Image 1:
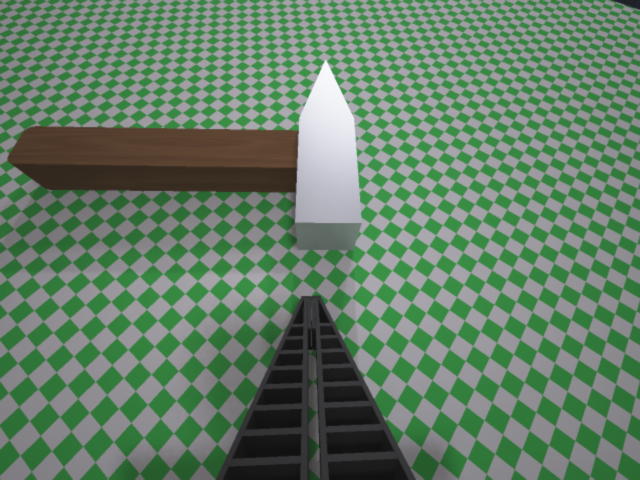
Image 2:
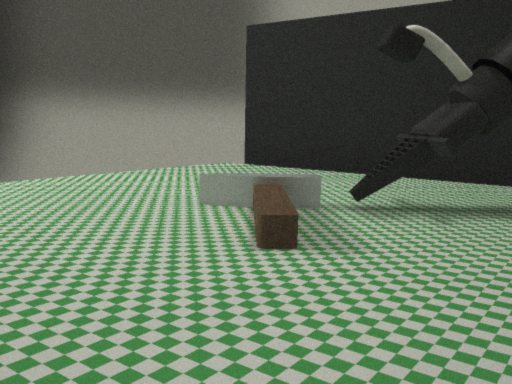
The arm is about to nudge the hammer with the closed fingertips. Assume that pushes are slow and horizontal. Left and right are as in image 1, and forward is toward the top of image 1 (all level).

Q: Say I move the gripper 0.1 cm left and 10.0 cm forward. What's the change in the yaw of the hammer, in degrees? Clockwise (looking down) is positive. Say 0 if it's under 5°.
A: 0

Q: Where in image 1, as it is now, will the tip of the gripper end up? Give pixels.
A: (312, 149)

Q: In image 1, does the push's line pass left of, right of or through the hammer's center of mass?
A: Through it
